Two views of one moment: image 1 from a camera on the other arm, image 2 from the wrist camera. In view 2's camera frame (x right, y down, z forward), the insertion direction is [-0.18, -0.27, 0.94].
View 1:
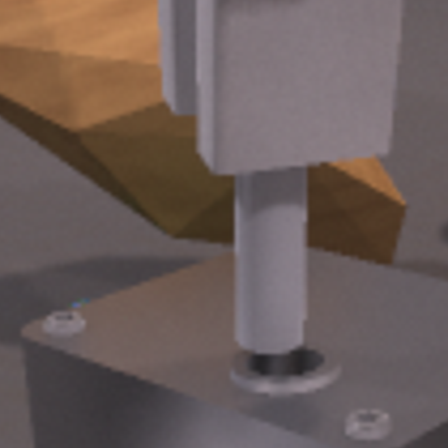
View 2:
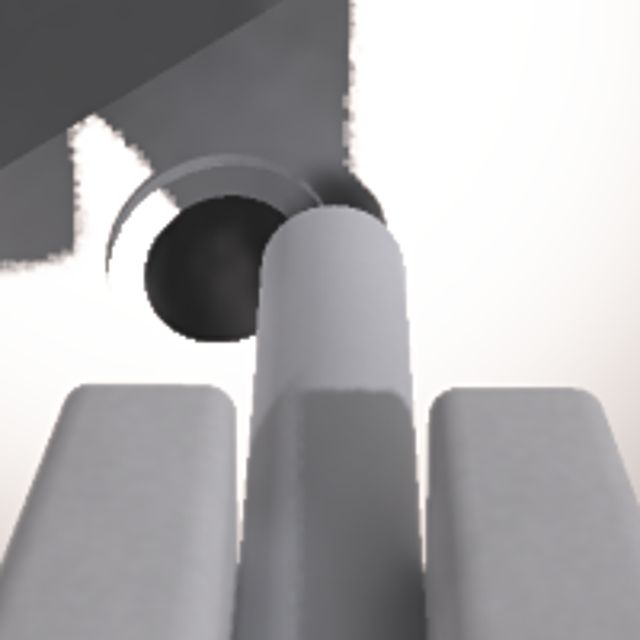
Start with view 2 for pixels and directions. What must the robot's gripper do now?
Swing the held cylinder's back end 11 degrees to the right and 4 degrees further from the camera, pivoting on its leading end. Shift the held cylinder 6.0 mm to the left and 2.0 mm nearer to the camera. Then slide it straight in.

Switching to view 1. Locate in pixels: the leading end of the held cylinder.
[269, 336]

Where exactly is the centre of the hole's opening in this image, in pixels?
[284, 361]

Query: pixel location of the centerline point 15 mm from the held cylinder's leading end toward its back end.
[270, 232]

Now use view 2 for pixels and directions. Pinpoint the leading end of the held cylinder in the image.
[333, 271]

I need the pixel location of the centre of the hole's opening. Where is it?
[224, 270]

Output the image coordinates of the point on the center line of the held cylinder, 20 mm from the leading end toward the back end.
[332, 464]

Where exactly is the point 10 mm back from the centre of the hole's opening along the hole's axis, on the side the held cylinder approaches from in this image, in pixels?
[251, 359]

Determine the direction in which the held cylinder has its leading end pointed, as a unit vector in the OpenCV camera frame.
[0.01, -0.27, 0.96]

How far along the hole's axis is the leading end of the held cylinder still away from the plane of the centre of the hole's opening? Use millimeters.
1.0 mm

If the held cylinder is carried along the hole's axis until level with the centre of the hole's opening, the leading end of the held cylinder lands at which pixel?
[330, 263]

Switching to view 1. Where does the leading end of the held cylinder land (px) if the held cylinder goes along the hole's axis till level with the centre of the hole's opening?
[270, 343]
